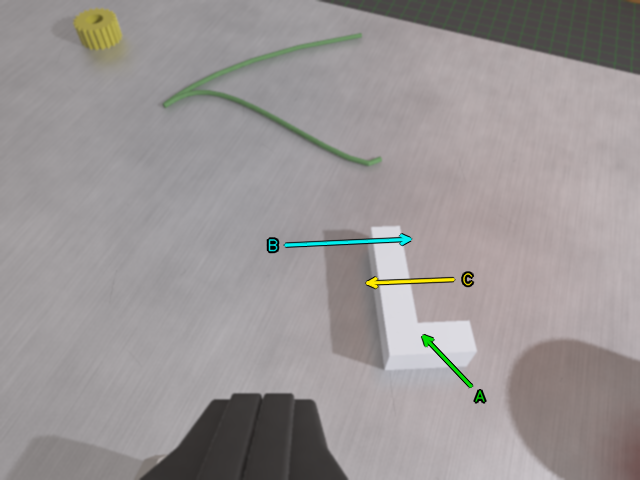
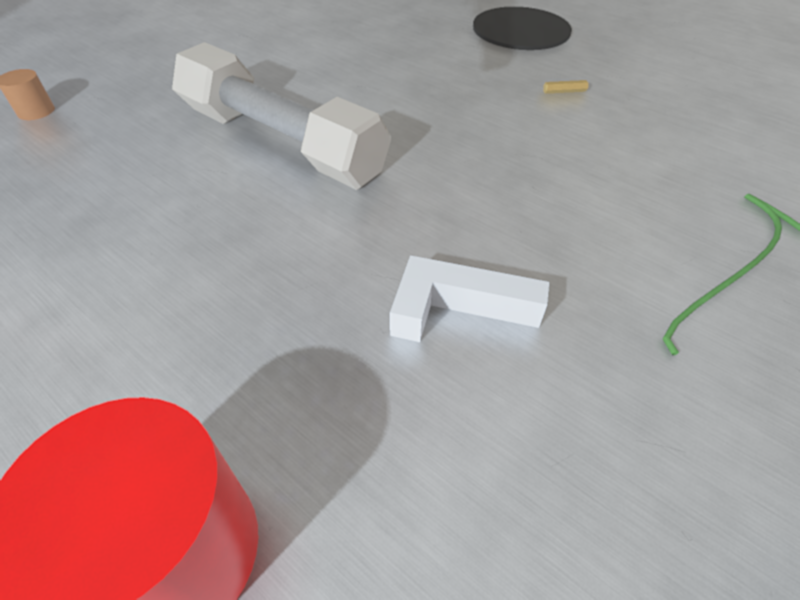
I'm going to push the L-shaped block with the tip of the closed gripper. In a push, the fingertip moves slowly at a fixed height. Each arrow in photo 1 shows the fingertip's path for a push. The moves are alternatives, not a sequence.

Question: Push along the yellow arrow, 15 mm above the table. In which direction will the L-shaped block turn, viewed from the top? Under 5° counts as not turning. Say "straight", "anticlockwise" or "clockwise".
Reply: anticlockwise

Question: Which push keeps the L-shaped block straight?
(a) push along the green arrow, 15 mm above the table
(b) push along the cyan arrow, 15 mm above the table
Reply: (a)
